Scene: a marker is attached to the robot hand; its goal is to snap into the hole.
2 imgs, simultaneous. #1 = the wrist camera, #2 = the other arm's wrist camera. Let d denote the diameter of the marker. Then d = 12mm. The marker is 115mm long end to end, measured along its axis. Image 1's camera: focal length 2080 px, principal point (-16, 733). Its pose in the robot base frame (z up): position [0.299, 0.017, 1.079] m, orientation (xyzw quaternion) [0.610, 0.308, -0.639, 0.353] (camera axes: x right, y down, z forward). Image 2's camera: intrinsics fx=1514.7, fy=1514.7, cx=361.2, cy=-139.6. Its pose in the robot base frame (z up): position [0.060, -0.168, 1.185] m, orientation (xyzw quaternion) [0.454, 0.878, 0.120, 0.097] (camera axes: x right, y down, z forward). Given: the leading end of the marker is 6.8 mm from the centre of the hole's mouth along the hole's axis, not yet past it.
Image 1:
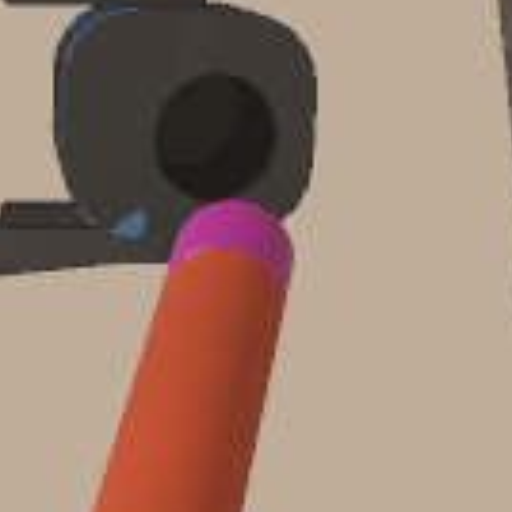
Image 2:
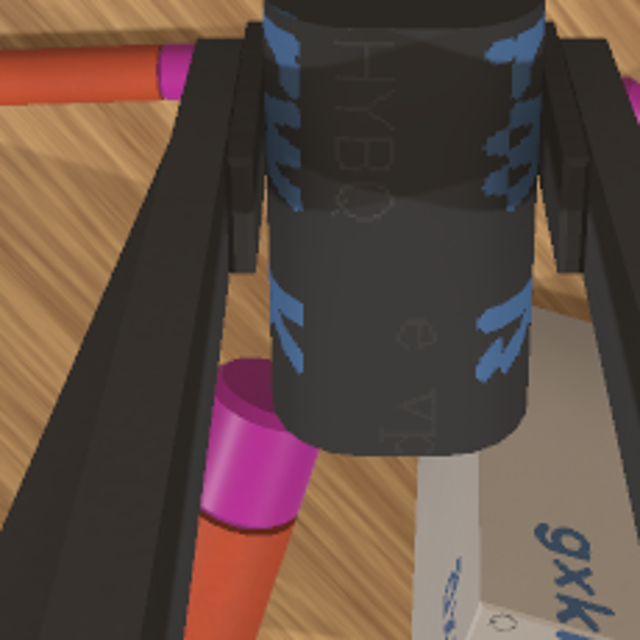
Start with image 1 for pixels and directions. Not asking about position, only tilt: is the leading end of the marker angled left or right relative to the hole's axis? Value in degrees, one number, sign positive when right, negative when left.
12
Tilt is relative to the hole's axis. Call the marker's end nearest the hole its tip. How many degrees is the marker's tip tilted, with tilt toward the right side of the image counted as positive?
12°
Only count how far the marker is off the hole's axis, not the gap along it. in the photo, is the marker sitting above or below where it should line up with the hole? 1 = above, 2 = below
2
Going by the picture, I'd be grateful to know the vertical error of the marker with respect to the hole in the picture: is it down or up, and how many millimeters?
Down, 10.4 mm
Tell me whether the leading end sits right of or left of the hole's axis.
Right
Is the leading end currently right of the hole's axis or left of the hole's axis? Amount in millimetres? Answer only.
1.6 mm right
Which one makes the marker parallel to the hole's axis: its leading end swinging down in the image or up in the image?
Down
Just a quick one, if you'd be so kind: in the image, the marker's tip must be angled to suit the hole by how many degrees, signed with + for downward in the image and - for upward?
+18°
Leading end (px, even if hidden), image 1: (235, 252)
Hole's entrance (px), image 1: (215, 138)
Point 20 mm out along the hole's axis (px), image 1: (237, 158)
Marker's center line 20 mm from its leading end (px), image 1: (210, 348)
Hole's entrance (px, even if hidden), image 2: (385, 336)
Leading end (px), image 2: (273, 386)
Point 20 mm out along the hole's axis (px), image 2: (384, 511)
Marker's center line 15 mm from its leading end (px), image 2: (226, 528)
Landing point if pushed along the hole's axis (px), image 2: (271, 325)
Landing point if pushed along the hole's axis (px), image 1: (227, 243)
